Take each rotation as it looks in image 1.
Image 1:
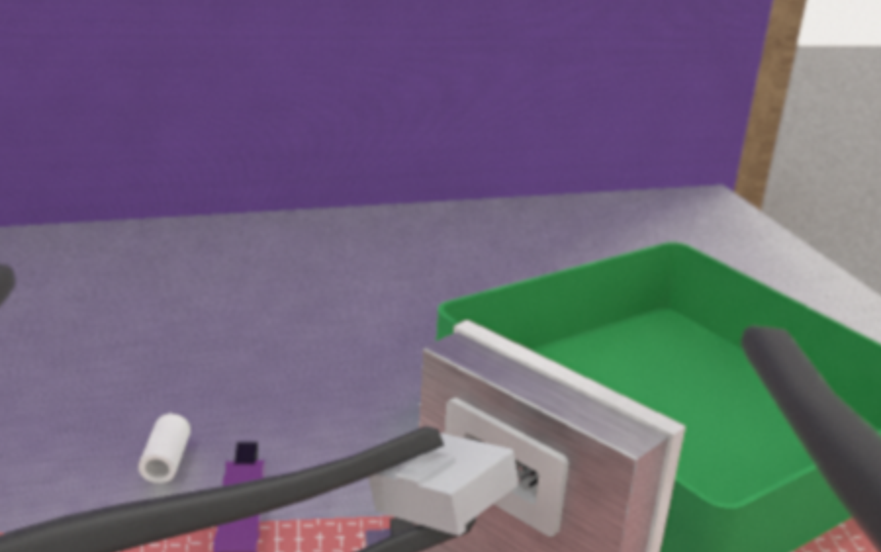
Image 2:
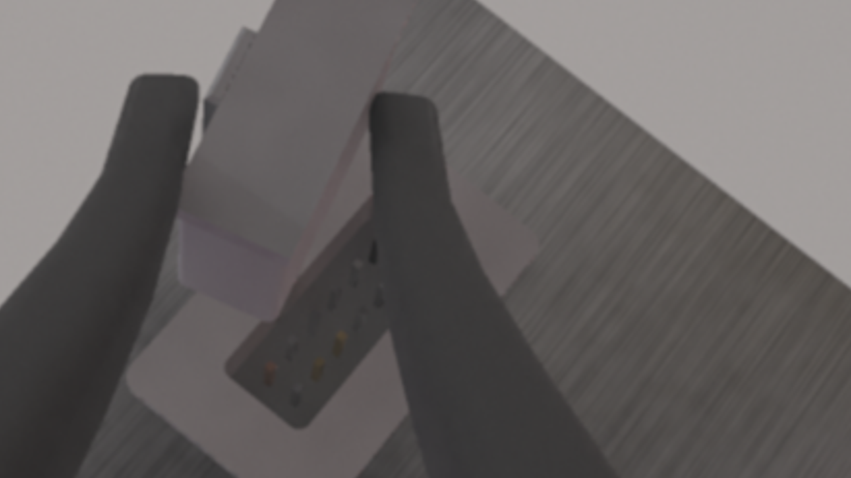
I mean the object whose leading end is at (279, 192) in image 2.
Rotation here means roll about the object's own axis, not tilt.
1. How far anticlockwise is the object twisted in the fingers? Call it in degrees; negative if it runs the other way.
-21
